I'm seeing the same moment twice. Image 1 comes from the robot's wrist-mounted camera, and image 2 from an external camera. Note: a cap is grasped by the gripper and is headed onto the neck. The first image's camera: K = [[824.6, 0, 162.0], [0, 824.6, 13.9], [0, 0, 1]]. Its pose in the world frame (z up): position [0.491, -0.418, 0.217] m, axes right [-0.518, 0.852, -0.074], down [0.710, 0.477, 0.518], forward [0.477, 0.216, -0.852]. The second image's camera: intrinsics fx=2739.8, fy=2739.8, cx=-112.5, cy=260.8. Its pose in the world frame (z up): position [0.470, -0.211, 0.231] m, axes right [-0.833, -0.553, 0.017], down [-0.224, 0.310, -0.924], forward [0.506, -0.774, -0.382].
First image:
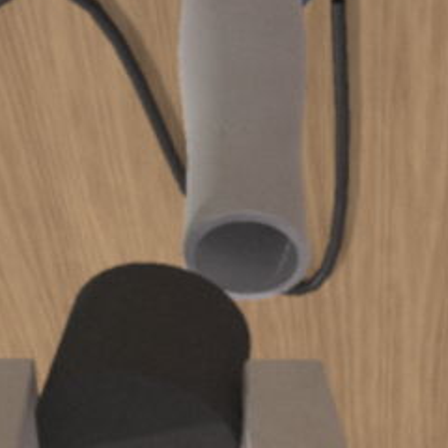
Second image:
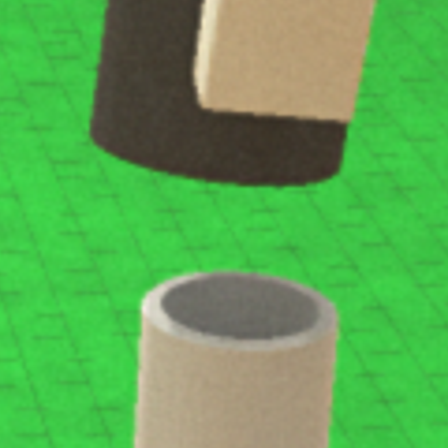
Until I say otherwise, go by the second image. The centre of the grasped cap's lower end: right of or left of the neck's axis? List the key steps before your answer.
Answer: Leading end at (213, 152), neck at (240, 307)
Gap along the axis ≈ 8.6 mm
Pushed straight on, it lands at (206, 259)
Its miss has a component of 37.0 px left
Scale that way ≈ 13.63 px/mm
Offset = 37.0 / 13.63 = 2.7 mm
Final answer: Left
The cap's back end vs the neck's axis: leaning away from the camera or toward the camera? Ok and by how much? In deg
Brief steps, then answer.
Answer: If it were straight, the cap would be seen about 70° from end-on
It's seen about 76° from end-on
Its back end leans 76 - 70 = 6° away from the camera, so its leading end points toward the camera
Final answer: Away, 6°
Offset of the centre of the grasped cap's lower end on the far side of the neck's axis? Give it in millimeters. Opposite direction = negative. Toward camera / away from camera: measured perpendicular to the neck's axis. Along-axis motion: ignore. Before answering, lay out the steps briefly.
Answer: The second image: leading end at (213, 152), neck at (240, 307)
The first image: leading end at (160, 330), neck at (245, 258)
Let g be the gap along the axis, d the offset away from the second image's camera, and s the offset to the right in the second image
s ≈ -2.7 mm
In the second image it looks 11.3 mm out along the axis: 0.92 g + 0.39 d = 11.3
In the first image it looks -8.9 mm across the axis (right is positive): -0.99 d + 0.16 s = -8.9
Solving: g = 8.7 mm, d = 8.6 mm
Final answer: 8.6
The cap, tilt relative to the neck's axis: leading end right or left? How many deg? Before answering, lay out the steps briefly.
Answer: Leading end at (213, 152)
10 mm back along its center line: (233, 21)
If it were straight, that would be at (222, 23)
The difference has a component of 11.1 px right
At about 13.8 px/mm, that's 11.1 / 13.8 = 0.8 mm
Its back end leans asin(0.8 / 10) = 5° that way, so its leading end points left
Final answer: Left, 5°
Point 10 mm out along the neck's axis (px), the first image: (247, 335)
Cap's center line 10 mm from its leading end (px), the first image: (141, 413)
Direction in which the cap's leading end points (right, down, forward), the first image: [0.17, -0.43, 0.89]
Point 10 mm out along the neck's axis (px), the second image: (249, 177)
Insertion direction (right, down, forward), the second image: [-0.02, 0.92, 0.38]
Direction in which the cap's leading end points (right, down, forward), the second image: [-0.11, 0.95, 0.29]
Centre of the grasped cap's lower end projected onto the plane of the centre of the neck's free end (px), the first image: (165, 265)
